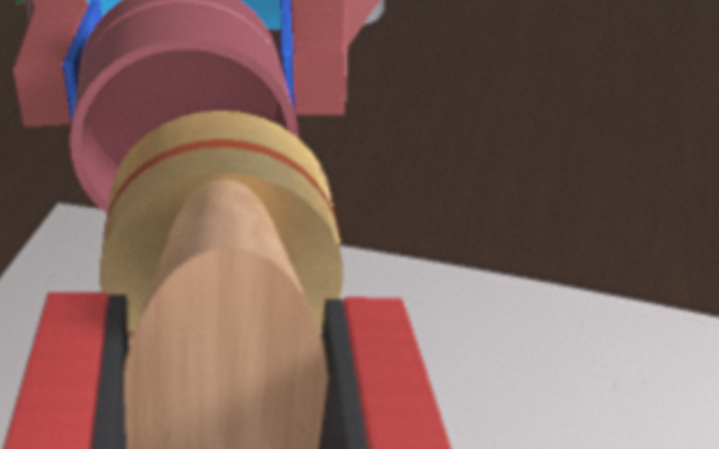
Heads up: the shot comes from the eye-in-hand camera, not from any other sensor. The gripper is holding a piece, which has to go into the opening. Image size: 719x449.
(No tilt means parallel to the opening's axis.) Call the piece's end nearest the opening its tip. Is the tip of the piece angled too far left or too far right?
Too far right
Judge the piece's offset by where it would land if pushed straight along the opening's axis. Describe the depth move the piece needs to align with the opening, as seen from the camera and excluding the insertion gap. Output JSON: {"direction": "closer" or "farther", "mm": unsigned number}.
{"direction": "closer", "mm": 2}
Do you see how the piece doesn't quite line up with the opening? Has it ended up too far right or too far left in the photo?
It's ended up too far right.
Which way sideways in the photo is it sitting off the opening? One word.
right
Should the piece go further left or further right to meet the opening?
left
